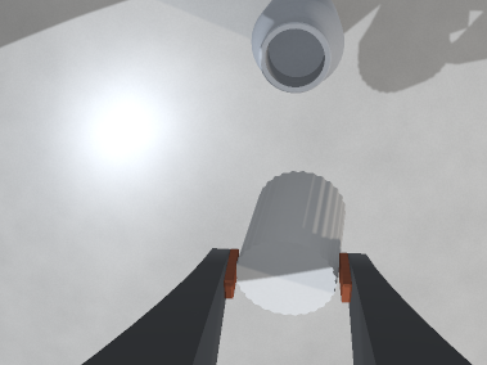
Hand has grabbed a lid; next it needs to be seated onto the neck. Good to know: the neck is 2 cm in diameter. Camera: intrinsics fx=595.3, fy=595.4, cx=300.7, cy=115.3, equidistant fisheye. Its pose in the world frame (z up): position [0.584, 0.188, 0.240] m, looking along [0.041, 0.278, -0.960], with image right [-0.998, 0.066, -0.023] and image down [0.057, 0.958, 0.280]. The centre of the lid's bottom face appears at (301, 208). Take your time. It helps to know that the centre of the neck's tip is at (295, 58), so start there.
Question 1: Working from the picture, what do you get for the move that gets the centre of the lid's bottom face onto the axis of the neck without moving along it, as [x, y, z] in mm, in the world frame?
[-1.0, -43.5, 0.0]
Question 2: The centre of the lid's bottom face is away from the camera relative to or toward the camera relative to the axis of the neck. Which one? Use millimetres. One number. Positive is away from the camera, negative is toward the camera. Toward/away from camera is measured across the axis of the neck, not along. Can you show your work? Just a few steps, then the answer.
Leading end at (301, 208), neck at (295, 58)
Gap along the axis ≈ 3.0 mm
Pushed straight on, it lands at (301, 203)
Its miss has a component of 144.8 px away from the camera
Scale that way ≈ 3.36 px/mm
Offset = 144.8 / 3.36 = 43.1 mm
Answer: 43.1
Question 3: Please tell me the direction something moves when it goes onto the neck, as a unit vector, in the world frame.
[0.00, 0.00, -1.00]
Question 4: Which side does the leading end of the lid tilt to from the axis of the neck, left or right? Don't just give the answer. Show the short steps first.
Leading end at (301, 208)
30 mm back along its center line: (285, 277)
If it were straight, that would be at (298, 259)
The difference has a component of 11.2 px left
At about 4.04 px/mm, that's 11.2 / 4.04 = 2.8 mm
Its back end leans asin(2.8 / 30) = 5° that way, so its leading end points right
Answer: Right
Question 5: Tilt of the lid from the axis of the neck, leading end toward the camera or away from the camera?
Toward
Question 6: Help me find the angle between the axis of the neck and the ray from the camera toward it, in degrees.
11°
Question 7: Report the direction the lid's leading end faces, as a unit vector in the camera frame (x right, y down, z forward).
[0.13, -0.46, 0.88]
